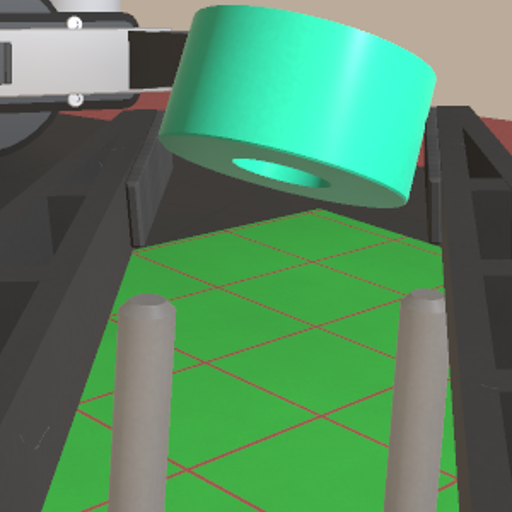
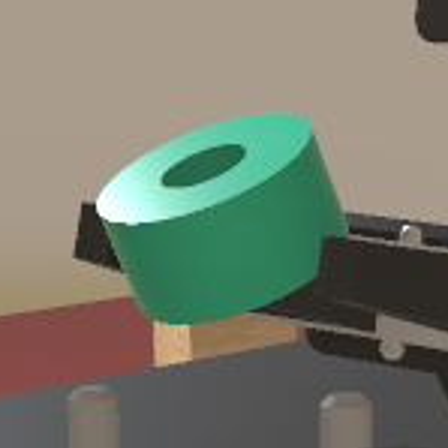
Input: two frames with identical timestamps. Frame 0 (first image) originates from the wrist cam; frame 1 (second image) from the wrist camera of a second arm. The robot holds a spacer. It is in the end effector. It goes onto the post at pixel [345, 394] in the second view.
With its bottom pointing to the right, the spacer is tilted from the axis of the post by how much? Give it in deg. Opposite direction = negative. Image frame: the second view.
19
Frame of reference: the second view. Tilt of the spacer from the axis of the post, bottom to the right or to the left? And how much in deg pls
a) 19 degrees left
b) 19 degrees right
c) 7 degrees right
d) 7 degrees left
b
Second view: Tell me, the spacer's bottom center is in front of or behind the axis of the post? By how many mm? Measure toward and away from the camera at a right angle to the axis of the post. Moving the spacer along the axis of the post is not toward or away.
Behind, 7.4 mm
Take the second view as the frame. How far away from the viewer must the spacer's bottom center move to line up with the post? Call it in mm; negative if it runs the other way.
-7.4
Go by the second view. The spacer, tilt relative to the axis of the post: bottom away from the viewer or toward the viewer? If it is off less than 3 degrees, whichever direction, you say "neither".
Away
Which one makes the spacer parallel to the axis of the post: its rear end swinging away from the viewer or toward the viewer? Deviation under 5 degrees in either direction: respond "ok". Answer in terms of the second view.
Away
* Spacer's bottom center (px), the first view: (282, 173)
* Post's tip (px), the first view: (148, 299)
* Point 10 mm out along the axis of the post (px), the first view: (152, 227)
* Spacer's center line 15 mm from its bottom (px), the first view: (310, 67)
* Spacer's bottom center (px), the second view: (243, 266)
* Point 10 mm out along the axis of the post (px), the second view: (345, 329)
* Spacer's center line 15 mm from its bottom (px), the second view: (209, 180)
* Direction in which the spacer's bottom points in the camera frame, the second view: [0.36, 0.85, 0.39]
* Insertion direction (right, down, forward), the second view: [0.02, 0.99, 0.15]
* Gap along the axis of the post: 18.7 mm
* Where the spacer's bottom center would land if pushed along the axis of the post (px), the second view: (245, 386)
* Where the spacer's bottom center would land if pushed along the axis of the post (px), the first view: (272, 308)
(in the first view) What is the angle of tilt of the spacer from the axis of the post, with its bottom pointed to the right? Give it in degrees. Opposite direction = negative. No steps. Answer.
-12
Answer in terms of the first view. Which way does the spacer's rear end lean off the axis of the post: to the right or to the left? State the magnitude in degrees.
Right, 12 degrees
